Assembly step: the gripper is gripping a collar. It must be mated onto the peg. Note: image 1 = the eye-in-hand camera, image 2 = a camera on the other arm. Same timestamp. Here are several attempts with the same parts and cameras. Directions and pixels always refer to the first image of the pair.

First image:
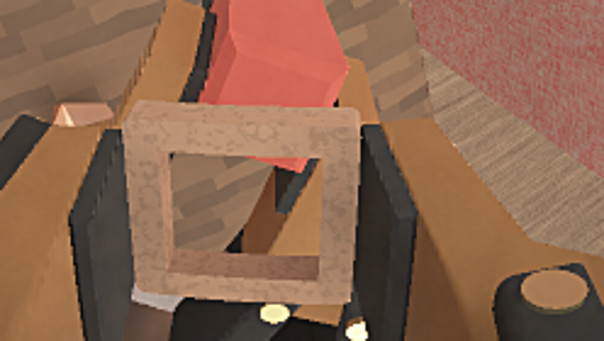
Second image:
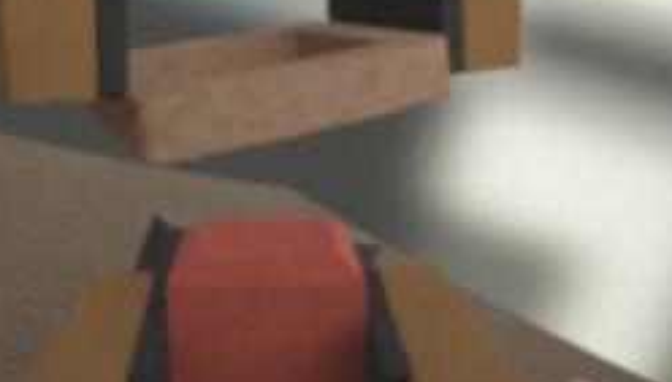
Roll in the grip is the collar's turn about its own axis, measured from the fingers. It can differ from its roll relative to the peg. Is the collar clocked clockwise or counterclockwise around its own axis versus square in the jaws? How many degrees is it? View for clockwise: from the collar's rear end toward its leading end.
0 degrees
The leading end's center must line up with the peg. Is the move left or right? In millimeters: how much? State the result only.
Right, 3.1 mm
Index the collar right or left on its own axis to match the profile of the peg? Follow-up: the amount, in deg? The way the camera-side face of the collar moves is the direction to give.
Right, 21 degrees
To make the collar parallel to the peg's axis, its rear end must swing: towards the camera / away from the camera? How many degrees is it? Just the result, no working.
Towards, 2 degrees
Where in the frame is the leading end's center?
[245, 197]
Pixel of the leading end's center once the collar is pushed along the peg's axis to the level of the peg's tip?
[245, 145]
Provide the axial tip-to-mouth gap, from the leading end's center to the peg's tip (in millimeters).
13.8 mm

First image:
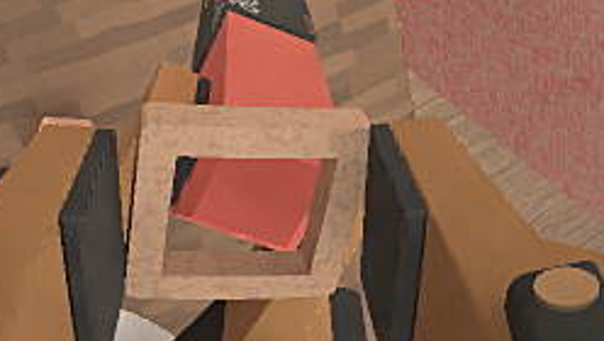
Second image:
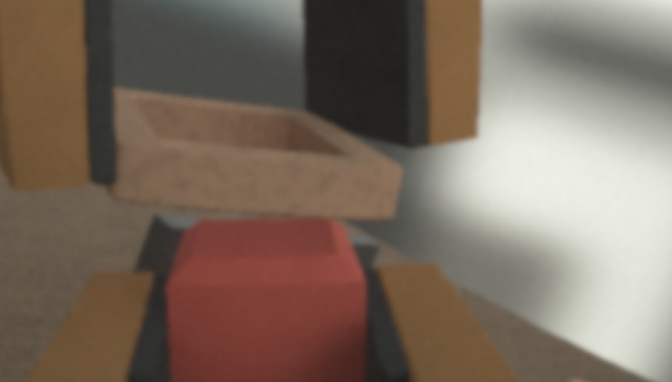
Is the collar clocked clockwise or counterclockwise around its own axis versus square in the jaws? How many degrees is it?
Clockwise, 9 degrees
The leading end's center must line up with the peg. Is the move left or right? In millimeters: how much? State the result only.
Right, 2.4 mm
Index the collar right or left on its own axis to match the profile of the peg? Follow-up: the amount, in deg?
Right, 16 degrees
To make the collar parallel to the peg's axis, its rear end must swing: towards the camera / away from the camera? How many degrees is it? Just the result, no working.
Towards, 6 degrees
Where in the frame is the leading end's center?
[240, 196]
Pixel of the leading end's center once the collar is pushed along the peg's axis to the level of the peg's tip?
[240, 172]
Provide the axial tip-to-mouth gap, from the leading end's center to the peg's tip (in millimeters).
6.0 mm

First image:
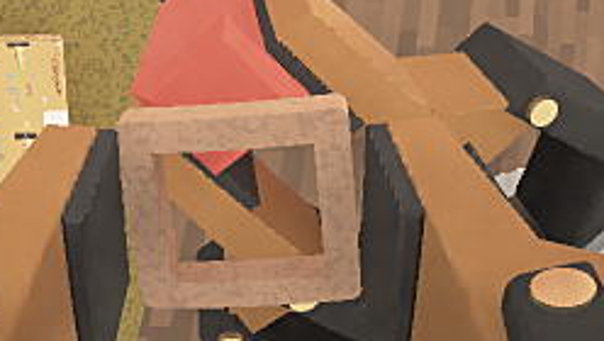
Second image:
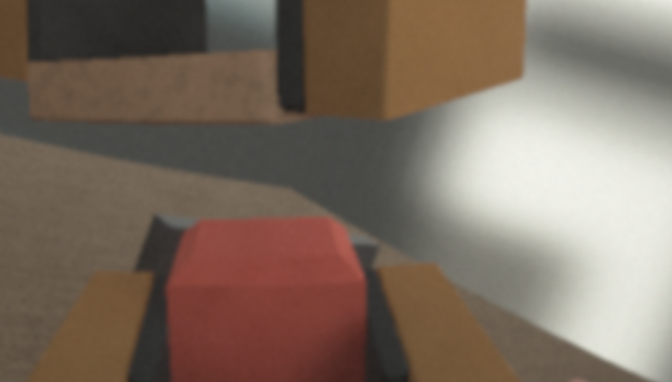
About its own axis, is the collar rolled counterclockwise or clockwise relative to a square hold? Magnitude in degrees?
Counterclockwise, 5 degrees
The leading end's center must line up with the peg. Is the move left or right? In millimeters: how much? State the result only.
Left, 3.2 mm
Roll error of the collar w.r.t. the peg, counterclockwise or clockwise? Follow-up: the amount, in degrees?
Clockwise, 35 degrees
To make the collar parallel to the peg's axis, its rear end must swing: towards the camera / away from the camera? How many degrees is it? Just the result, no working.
Away, 3 degrees
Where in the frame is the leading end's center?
[243, 199]
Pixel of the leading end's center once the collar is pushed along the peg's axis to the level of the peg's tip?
[243, 149]
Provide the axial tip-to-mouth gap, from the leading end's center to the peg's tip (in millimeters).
13.4 mm

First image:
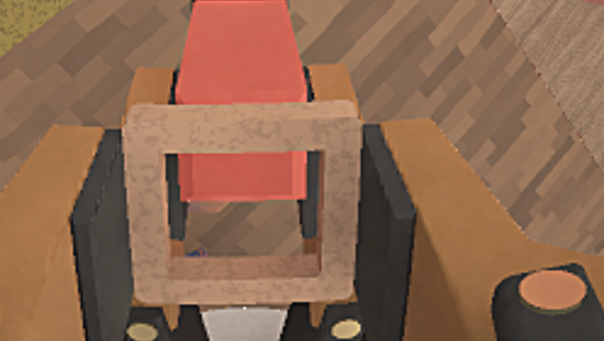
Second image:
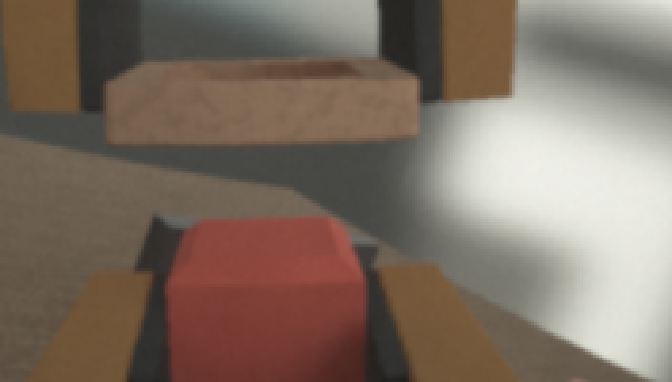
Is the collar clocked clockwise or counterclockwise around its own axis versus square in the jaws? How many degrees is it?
0 degrees
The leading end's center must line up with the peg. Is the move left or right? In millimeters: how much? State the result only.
0.0 mm
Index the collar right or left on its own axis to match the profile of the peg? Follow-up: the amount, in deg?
0 degrees
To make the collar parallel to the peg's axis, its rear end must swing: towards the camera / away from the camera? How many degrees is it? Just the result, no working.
0 degrees
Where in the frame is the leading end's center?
[242, 198]
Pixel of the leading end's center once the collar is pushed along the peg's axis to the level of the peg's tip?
[242, 154]
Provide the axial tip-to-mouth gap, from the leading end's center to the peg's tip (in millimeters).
11.5 mm

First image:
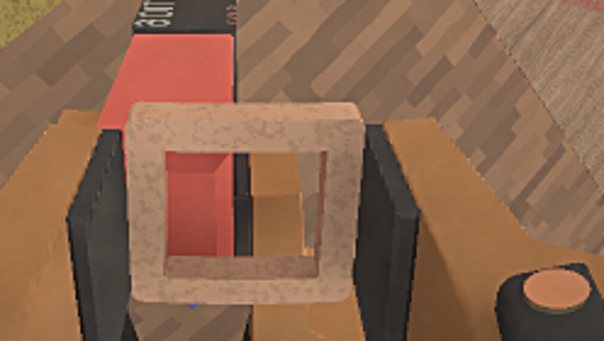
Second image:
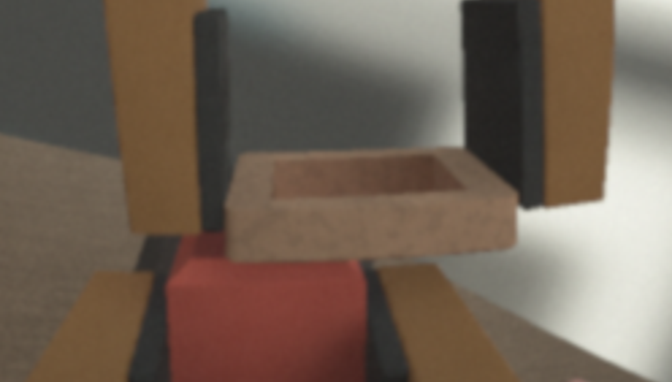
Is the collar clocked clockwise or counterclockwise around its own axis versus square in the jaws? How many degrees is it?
Clockwise, 2 degrees
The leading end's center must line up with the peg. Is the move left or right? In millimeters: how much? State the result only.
Left, 9.4 mm
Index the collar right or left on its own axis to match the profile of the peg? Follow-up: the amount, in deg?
Left, 2 degrees
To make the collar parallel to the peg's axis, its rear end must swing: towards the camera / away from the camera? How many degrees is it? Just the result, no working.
0 degrees
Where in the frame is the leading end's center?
[242, 198]
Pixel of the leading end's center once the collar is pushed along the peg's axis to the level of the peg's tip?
[242, 197]
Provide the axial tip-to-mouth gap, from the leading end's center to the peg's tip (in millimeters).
0.3 mm

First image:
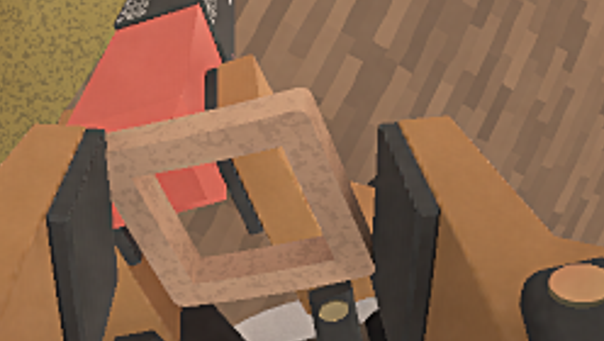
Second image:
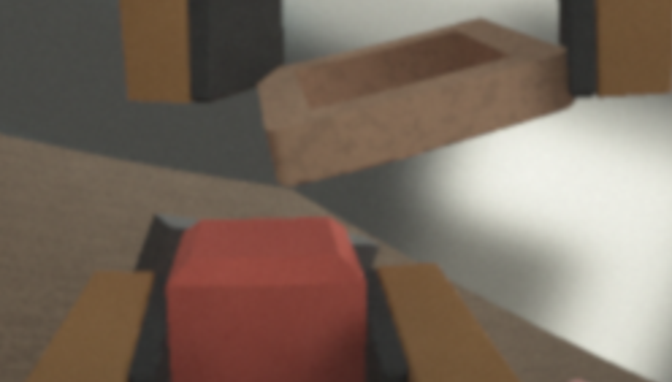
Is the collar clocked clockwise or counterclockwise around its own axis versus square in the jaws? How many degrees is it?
Counterclockwise, 21 degrees
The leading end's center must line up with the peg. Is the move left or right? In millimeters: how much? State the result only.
Left, 12.3 mm
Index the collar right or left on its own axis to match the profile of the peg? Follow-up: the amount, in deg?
Right, 1 degree
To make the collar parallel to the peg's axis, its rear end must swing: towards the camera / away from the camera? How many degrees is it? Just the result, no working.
Towards, 10 degrees
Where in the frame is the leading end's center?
[241, 195]
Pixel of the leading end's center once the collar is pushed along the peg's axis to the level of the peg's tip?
[240, 151]
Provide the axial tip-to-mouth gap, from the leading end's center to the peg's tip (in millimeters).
11.7 mm
